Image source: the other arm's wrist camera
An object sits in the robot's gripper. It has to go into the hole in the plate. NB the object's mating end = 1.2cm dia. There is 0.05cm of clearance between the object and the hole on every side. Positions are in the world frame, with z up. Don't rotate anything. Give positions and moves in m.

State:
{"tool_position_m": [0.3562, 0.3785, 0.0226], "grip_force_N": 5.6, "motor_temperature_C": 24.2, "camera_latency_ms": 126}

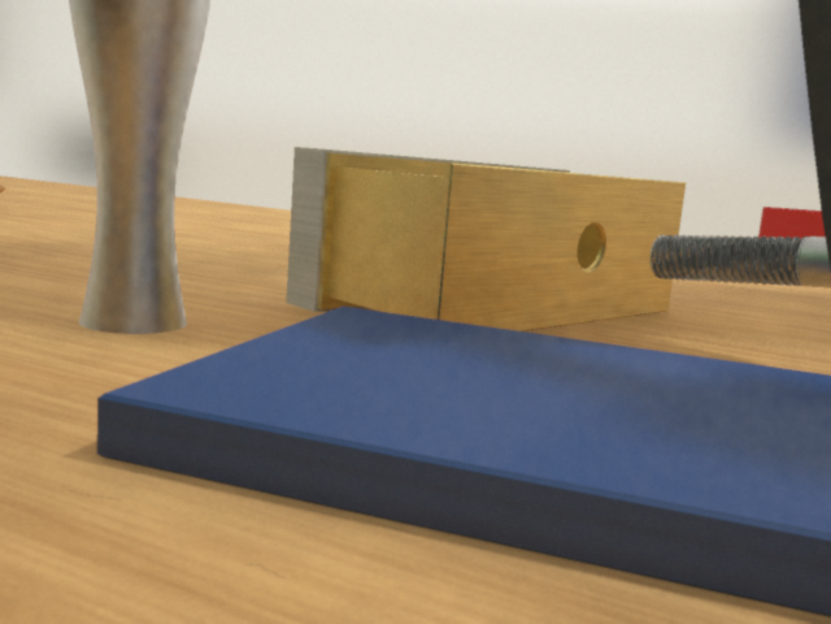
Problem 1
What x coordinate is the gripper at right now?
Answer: 0.3562 m

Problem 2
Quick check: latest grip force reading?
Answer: 5.6 N
